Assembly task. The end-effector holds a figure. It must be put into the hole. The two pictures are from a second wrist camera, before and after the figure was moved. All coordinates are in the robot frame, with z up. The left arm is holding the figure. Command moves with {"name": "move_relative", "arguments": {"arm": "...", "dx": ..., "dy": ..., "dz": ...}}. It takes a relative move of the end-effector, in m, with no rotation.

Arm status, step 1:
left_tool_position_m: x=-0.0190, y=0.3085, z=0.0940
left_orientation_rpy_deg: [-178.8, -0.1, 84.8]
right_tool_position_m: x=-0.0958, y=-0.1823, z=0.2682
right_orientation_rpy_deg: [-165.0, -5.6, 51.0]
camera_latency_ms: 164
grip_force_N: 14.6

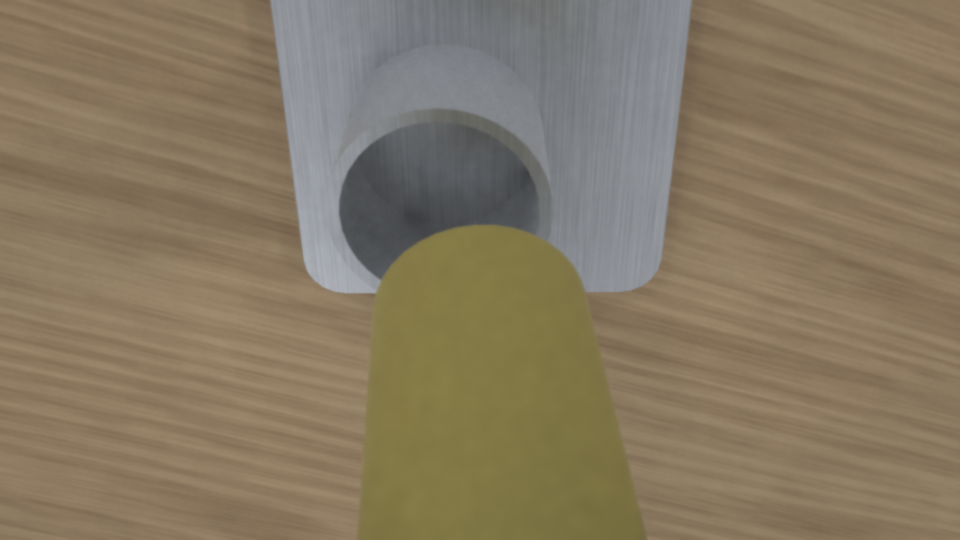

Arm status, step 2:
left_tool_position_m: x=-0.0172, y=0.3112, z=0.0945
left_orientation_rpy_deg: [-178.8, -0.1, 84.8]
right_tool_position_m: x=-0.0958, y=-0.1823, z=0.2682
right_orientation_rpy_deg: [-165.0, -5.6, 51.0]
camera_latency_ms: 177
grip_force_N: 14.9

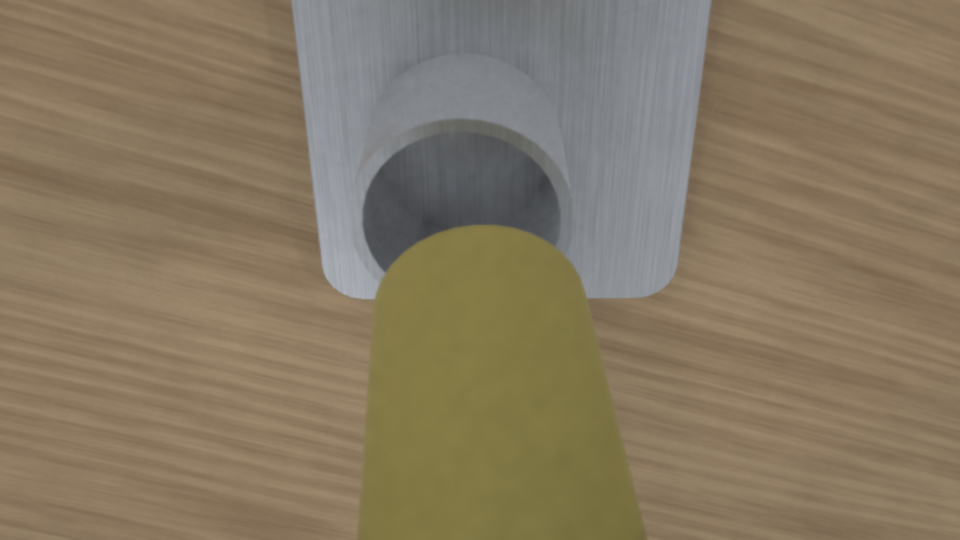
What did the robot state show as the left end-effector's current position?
x=-0.0172, y=0.3112, z=0.0945

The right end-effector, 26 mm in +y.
{"name": "move_relative", "arguments": {"arm": "right", "dx": 0.0000, "dy": 0.0260, "dz": 0.0000}}

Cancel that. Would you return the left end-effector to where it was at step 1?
{"name": "move_relative", "arguments": {"arm": "left", "dx": -0.0018, "dy": -0.0027, "dz": -0.0005}}
